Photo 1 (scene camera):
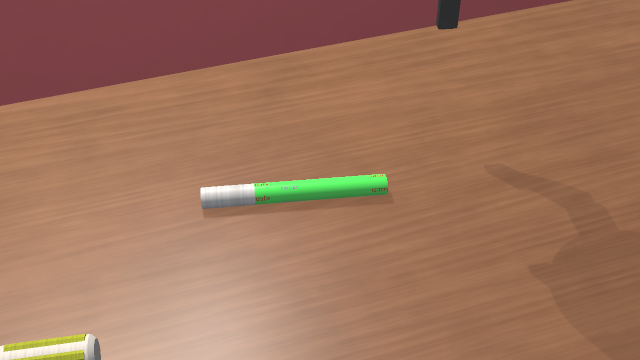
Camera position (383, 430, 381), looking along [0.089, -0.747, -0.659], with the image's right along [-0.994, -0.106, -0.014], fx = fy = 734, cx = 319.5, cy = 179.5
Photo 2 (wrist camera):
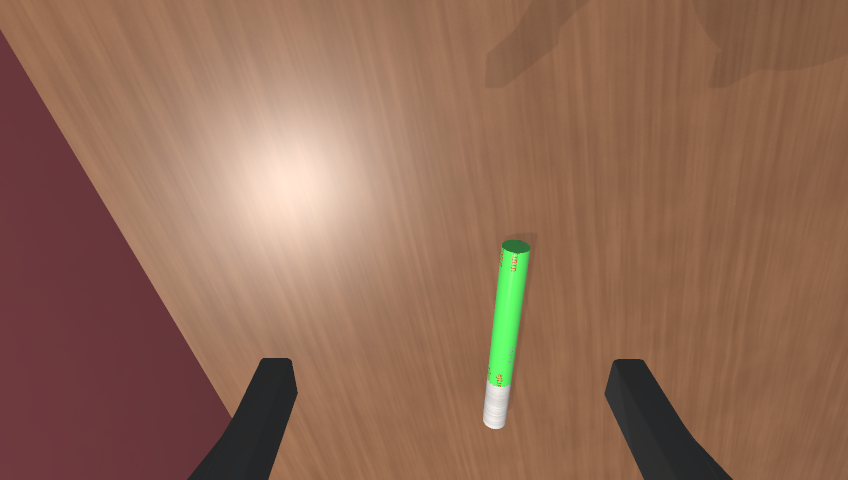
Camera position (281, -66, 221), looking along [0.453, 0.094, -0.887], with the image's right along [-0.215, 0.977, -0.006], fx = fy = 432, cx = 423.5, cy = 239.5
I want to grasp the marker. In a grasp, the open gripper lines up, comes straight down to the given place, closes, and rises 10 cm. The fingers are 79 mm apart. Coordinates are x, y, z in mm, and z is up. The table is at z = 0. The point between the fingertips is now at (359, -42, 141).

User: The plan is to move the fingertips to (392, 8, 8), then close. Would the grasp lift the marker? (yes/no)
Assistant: yes

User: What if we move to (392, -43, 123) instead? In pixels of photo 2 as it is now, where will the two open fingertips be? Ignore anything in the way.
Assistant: (299, 406) and (543, 407)

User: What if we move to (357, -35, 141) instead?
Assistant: (325, 375) and (638, 376)

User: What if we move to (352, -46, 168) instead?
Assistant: (239, 456) and (660, 458)
